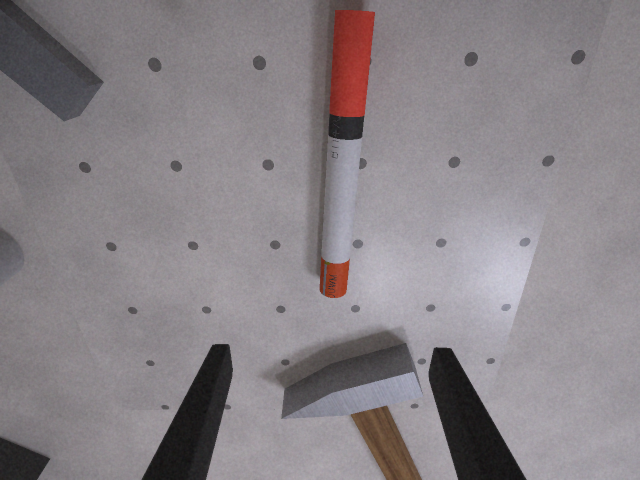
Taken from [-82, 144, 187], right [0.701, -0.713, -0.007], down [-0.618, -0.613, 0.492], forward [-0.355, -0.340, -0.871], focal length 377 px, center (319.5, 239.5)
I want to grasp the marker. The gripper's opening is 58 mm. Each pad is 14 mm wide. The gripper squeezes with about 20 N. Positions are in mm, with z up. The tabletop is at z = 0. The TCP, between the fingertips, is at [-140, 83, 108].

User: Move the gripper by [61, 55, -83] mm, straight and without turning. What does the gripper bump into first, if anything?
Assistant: Nothing

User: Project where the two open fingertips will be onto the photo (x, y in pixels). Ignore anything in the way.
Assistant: [262, 30] and [417, 33]

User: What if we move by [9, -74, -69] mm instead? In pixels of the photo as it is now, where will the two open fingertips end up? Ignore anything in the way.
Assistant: [386, 318] and [500, 320]

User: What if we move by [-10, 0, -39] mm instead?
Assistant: [237, 293] and [385, 296]

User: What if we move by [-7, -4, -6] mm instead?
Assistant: [232, 360] and [417, 363]

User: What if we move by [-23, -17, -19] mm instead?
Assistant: [239, 373] and [394, 375]

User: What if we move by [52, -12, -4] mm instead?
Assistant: [394, 267] and [616, 270]
